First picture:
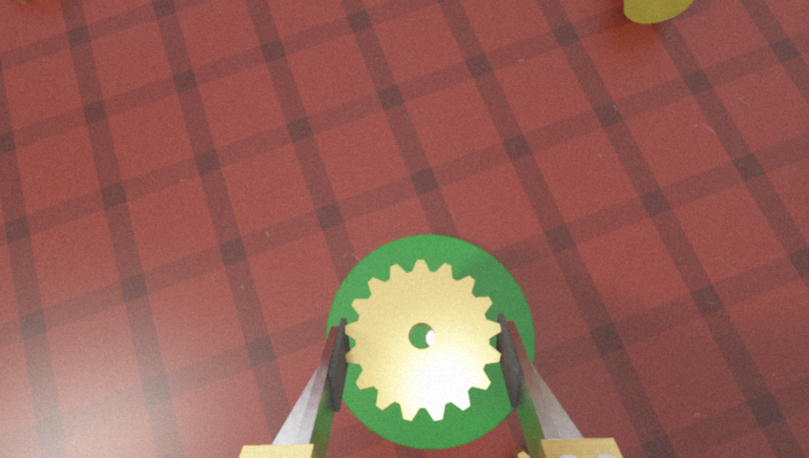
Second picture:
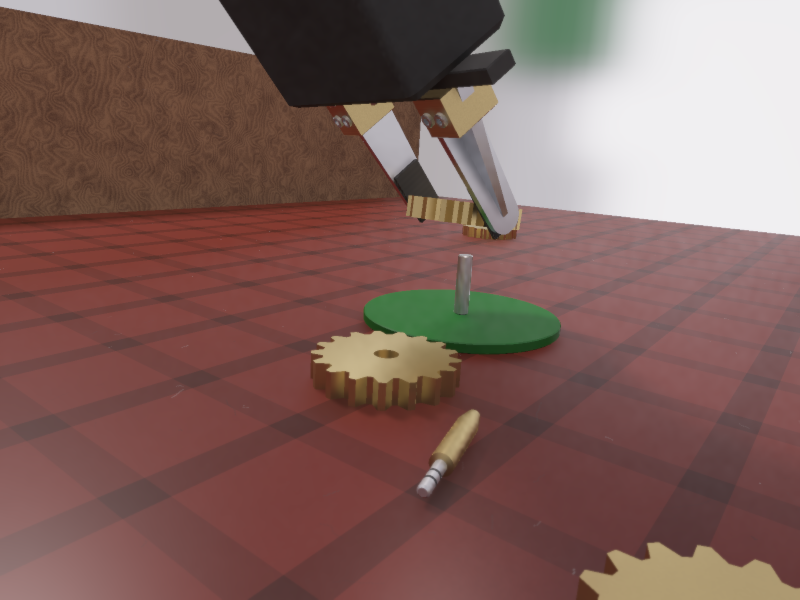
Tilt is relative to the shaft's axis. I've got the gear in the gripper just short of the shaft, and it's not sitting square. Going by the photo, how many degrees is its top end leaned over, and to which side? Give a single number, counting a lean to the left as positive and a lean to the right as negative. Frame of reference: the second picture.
-3°

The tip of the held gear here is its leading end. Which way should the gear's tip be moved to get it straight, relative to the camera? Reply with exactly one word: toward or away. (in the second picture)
away

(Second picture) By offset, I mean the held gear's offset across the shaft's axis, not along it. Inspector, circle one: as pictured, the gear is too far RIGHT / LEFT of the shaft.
Left

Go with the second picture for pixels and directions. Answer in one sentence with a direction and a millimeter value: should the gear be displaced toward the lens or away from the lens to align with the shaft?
It should be displaced 3.4 mm toward the lens.

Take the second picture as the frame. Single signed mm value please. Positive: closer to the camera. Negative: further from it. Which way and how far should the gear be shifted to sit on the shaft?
3.4

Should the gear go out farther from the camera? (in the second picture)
No
